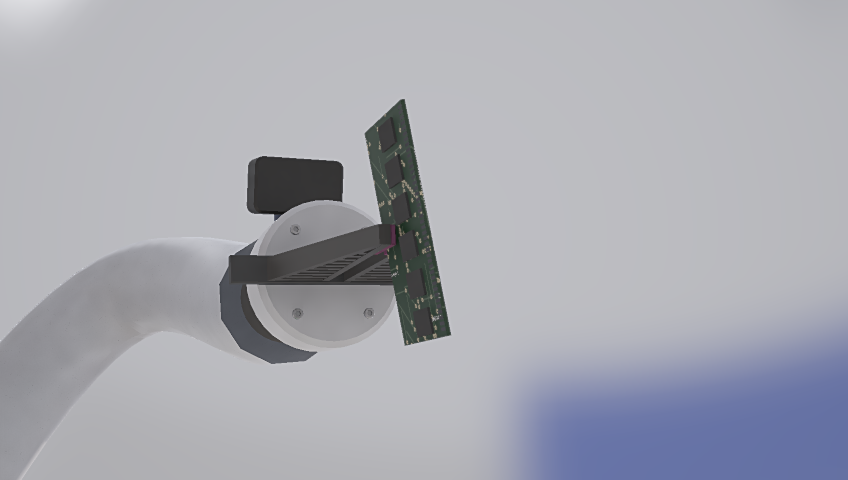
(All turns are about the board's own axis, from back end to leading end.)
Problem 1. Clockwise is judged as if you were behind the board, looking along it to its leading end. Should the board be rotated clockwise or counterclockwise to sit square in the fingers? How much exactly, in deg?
counterclockwise, 8.6°
